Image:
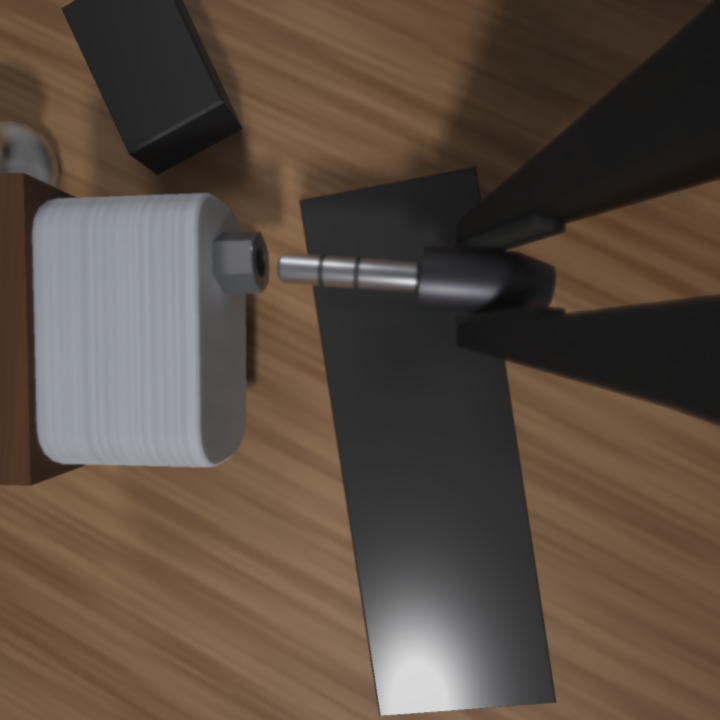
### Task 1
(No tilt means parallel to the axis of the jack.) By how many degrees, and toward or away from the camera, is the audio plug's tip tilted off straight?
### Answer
4 degrees, away from the camera.

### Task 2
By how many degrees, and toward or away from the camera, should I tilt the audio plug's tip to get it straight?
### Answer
4 degrees, toward the camera.

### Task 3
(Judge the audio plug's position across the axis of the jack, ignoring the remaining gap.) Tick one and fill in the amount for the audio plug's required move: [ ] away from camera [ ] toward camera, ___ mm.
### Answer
Away from camera, 5.0 mm

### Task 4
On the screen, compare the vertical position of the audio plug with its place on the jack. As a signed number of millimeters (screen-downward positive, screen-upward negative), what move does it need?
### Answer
-1.2 mm

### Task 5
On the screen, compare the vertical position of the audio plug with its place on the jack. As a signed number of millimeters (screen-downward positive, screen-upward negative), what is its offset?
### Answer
+1.2 mm

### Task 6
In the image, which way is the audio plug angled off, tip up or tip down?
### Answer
Tip up
